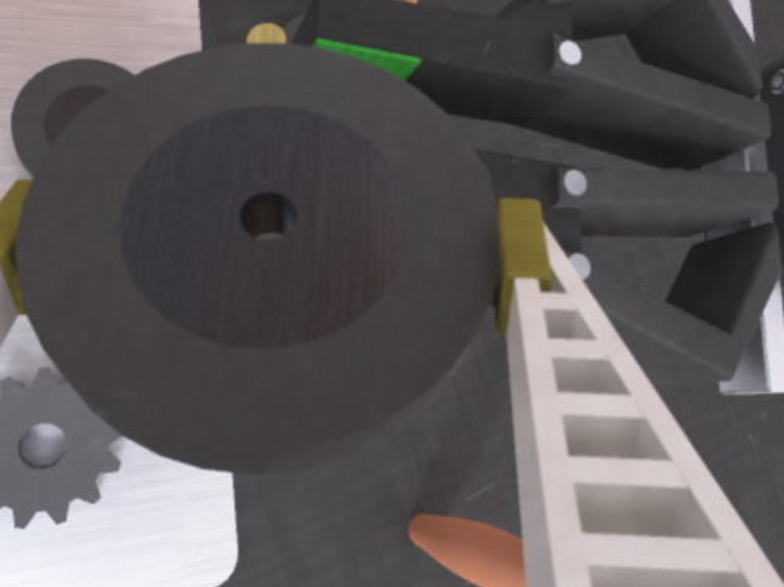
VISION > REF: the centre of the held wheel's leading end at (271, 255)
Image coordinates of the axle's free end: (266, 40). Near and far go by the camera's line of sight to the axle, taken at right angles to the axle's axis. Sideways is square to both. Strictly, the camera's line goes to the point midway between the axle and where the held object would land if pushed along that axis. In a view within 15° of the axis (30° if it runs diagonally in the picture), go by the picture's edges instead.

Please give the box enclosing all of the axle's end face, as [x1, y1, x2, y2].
[246, 23, 285, 58]
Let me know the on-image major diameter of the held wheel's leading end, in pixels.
444 px
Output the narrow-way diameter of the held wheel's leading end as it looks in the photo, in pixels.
384 px
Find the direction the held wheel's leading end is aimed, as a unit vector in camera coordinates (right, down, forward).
[-0.10, 0.52, 0.85]
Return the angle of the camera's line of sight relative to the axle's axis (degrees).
30 degrees
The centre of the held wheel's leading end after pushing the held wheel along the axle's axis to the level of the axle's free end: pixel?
(282, 269)
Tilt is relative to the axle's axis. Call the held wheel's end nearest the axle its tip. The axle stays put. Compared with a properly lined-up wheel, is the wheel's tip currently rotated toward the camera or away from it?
The tip is rotated 12° toward the camera.
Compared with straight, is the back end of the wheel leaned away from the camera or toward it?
Away from the camera
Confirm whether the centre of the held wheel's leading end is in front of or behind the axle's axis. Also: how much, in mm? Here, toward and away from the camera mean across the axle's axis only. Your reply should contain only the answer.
In front, 32.1 mm
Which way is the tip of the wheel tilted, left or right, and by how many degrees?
Left, 13 degrees
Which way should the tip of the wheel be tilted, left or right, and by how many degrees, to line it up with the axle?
Right, 13 degrees
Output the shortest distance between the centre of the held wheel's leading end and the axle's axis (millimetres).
34.3 mm
